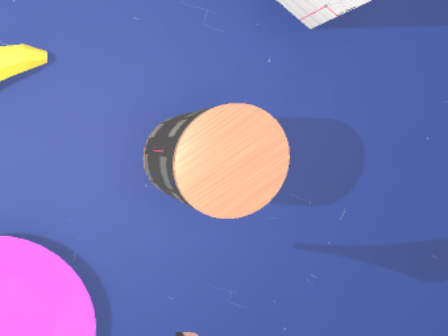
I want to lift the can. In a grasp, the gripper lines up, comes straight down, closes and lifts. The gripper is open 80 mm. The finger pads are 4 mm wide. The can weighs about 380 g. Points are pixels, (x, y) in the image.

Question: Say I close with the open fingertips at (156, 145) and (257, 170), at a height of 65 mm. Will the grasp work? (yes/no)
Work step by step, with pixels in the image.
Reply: Way in: clear.
The fingers overlap it by 45 mm from their tips.
Width at the pads: 73 mm
Once gripped, the pads press on it head-on.
Weight: about 380 g
Center of mass: (203, 159), 1 mm horizontally from the middle of where it's gripped
The pads can hold that.
Answer: yes
